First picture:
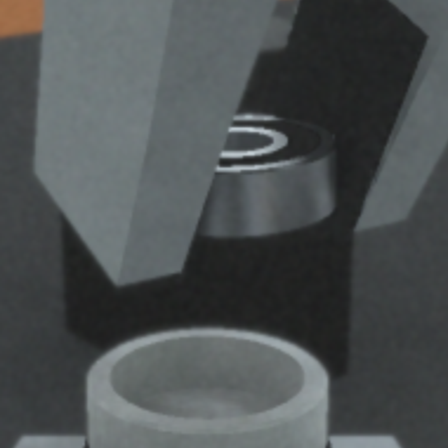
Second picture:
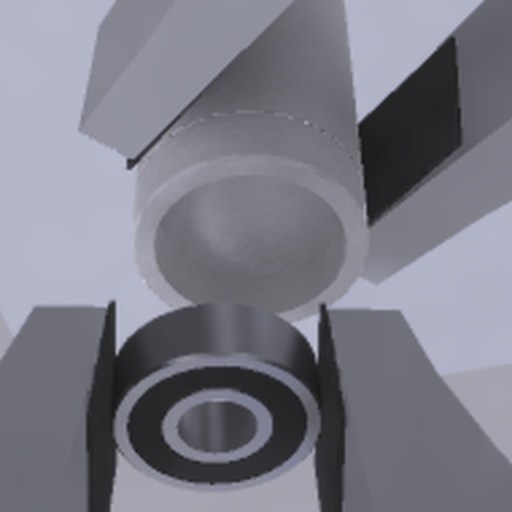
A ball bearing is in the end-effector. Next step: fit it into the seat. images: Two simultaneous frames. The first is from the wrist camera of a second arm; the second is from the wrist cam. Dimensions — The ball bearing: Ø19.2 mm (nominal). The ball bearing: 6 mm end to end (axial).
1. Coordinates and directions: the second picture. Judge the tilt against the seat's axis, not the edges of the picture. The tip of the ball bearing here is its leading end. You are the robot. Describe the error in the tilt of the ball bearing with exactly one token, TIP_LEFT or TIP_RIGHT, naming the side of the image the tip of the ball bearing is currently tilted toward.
TIP_LEFT
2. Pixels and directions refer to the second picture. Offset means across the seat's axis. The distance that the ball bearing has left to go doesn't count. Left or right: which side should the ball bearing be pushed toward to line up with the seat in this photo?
right
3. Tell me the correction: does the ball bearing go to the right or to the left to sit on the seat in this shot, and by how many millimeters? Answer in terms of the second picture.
To the right, 3.4 millimeters
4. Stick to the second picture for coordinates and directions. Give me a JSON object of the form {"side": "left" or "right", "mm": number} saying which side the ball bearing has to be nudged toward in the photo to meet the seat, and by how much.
{"side": "right", "mm": 3.4}
